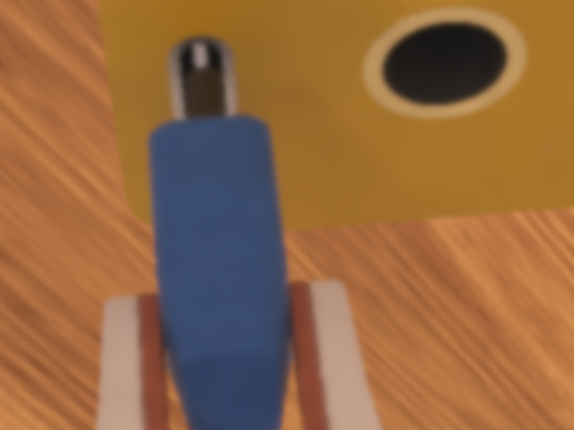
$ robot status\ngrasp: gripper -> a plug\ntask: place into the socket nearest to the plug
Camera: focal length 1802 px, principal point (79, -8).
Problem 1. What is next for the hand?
It's lined up and straight, so slide it straight in.
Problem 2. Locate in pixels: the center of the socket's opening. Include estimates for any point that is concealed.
(203, 85)
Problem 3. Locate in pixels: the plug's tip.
(205, 103)
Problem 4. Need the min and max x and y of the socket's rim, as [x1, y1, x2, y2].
[178, 42, 226, 125]
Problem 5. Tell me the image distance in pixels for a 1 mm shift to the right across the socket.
13.8
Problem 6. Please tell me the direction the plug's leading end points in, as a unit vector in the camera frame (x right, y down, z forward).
[-0.02, -0.70, 0.71]
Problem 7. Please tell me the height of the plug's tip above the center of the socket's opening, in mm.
1.7 mm
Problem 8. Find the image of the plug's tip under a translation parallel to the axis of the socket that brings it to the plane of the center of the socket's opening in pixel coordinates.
(204, 85)
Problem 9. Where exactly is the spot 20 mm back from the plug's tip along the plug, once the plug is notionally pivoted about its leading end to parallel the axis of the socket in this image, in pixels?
(226, 335)
